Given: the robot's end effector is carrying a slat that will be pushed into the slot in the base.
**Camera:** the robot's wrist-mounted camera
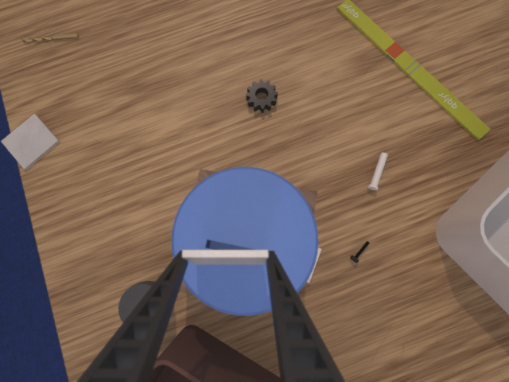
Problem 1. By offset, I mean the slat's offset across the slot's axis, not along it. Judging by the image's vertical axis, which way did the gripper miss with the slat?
Down

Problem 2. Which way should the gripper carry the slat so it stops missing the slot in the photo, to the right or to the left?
It should carry it to the right.

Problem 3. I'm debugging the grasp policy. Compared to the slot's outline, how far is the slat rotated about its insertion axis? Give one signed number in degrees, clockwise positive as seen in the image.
-12°

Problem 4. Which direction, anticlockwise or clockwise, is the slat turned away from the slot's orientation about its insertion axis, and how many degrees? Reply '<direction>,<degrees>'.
anticlockwise,12

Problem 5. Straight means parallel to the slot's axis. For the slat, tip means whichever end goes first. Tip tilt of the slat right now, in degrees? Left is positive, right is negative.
+2°

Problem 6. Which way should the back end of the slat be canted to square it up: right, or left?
It should be canted left.

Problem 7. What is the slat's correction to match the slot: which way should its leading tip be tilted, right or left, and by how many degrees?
Right, 2 degrees

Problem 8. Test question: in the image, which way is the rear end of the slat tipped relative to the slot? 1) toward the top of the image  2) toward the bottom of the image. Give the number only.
1

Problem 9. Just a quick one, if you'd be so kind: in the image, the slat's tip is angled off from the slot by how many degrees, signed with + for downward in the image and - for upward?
+8°
